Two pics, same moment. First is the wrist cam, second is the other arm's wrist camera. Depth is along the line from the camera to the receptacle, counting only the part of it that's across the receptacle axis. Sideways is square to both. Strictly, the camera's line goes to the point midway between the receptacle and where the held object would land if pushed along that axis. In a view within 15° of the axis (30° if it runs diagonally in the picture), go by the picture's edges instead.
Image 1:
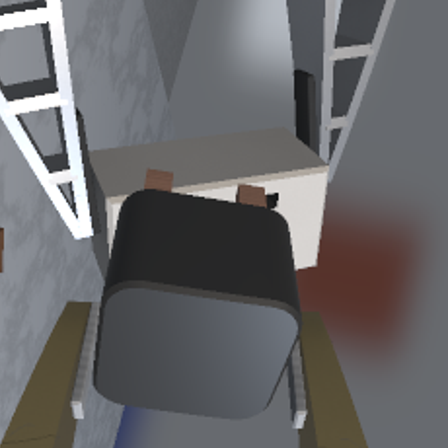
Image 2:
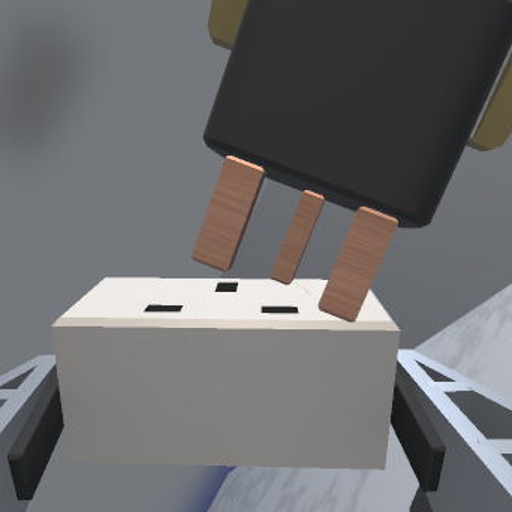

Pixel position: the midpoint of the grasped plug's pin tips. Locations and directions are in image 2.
[277, 284]

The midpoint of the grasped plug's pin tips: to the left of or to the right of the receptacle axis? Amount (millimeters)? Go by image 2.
Right, 10 mm

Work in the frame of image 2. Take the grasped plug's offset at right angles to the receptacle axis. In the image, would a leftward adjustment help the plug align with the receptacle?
Yes

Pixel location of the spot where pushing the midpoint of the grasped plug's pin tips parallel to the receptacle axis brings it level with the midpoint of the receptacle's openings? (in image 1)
[190, 204]

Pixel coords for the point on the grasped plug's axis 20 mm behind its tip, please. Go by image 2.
[320, 175]

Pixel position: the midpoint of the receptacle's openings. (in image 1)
[226, 238]

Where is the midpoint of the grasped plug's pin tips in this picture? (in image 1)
[197, 215]

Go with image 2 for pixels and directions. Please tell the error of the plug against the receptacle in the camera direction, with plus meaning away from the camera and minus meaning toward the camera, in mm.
-12 mm

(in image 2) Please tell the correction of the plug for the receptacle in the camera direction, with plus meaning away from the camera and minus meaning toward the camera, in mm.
+12 mm

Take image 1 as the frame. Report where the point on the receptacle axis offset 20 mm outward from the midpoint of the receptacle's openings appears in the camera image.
[256, 280]

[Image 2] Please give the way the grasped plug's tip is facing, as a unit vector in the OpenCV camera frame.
[-0.35, 0.90, 0.25]

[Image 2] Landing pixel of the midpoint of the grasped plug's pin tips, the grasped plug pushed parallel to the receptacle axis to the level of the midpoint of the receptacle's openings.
[276, 314]

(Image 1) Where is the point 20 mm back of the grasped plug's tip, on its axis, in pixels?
[195, 268]

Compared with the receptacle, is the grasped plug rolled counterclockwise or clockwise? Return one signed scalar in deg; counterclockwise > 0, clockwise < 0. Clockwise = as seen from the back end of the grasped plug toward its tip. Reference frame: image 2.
-8.2

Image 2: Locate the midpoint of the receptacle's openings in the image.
[224, 295]

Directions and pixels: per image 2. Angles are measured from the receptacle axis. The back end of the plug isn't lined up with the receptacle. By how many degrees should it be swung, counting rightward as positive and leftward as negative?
-20.3°

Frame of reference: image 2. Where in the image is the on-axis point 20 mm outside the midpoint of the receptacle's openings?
[223, 195]

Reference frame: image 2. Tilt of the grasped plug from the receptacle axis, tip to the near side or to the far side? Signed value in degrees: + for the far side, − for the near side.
-5.5

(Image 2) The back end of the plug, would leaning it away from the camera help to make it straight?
No
